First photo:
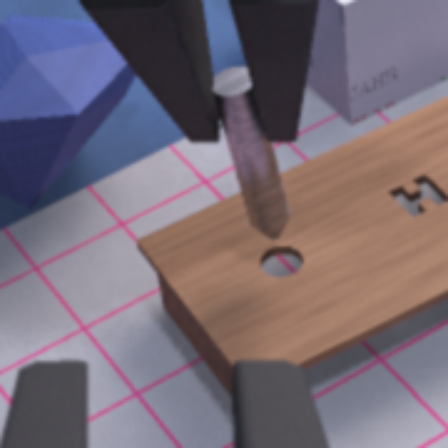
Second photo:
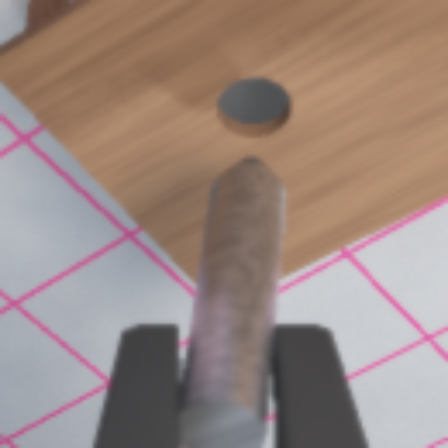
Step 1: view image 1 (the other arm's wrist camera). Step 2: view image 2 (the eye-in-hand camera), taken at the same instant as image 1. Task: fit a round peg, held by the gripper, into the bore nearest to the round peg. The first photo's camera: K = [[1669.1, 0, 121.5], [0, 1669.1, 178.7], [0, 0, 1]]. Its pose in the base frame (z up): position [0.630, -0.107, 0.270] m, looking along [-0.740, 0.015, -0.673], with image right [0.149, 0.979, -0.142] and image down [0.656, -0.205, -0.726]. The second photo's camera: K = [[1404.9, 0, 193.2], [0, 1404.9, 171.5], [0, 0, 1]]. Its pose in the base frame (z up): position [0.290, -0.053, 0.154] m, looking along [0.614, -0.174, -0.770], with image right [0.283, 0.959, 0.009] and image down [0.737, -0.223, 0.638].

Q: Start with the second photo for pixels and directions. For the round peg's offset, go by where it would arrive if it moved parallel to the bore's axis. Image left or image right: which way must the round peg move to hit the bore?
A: Image right
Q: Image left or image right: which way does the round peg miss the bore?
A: Image left
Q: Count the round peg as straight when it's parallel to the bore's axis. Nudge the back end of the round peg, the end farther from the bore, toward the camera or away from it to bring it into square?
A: Away from it
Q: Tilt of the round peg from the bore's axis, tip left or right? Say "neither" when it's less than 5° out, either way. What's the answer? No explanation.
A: Right
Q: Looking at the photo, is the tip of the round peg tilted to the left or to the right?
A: To the right.
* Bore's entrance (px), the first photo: (281, 261)
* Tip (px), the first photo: (274, 234)
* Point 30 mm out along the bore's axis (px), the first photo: (269, 155)
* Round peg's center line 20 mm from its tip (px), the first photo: (254, 160)
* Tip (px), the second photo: (251, 167)
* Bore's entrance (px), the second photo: (254, 108)
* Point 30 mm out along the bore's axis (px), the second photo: (266, 283)
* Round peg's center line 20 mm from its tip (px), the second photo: (237, 285)
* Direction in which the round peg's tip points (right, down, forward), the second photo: [0.11, -0.61, 0.78]
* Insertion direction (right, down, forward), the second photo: [-0.01, -0.64, 0.77]
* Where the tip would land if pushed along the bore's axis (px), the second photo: (248, 117)
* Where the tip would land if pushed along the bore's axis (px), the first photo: (278, 266)
